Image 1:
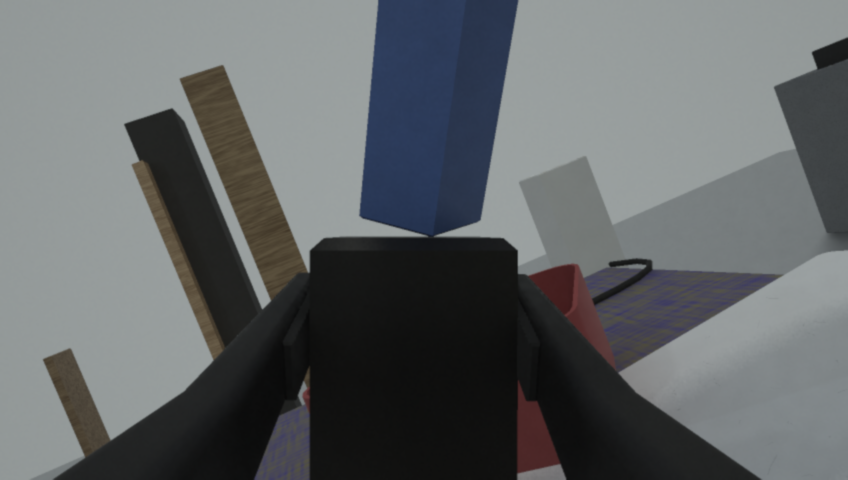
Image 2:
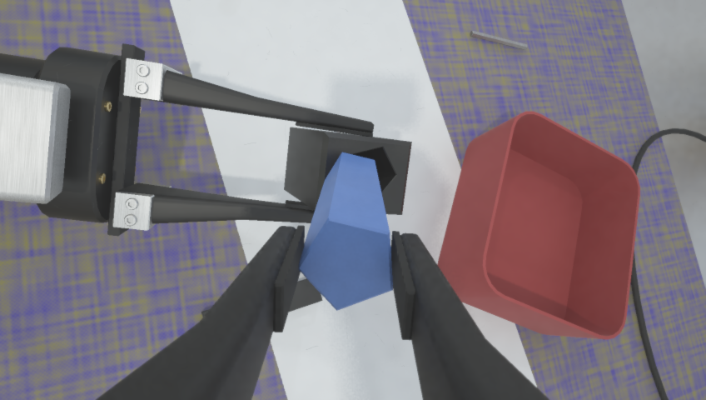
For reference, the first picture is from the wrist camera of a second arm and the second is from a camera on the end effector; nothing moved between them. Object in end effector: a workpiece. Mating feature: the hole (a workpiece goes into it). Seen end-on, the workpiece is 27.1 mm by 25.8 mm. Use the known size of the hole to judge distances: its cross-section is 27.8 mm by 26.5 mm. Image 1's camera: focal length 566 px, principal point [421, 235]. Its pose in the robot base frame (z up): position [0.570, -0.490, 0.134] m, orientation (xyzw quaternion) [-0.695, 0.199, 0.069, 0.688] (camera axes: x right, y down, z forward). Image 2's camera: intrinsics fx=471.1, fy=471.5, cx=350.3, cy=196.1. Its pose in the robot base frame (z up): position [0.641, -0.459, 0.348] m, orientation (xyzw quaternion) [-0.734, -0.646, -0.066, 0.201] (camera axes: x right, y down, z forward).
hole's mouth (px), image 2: [371, 172]
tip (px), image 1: [416, 214]
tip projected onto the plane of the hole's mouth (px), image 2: [349, 176]
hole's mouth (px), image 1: [403, 236]
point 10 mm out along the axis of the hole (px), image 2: [379, 175]
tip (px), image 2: [352, 177]

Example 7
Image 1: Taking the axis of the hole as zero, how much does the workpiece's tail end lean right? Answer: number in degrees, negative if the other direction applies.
+7

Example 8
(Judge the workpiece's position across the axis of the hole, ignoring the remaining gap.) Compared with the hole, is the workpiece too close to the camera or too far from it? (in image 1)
Too close
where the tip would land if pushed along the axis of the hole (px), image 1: [416, 237]
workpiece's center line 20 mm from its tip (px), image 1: [428, 124]
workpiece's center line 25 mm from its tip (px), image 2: [352, 188]

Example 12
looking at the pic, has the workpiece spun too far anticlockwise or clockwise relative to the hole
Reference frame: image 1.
clockwise

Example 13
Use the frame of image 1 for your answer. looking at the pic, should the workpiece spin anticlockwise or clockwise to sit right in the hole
anticlockwise
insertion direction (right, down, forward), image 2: [-0.36, -0.17, 0.92]
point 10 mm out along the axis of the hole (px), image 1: [403, 196]

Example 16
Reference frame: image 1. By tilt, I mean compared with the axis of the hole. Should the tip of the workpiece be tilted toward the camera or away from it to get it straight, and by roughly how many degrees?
Toward the camera, 21°

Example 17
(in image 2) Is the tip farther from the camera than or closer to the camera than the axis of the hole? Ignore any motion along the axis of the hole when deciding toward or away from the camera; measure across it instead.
closer

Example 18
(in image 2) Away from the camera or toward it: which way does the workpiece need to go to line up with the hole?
away
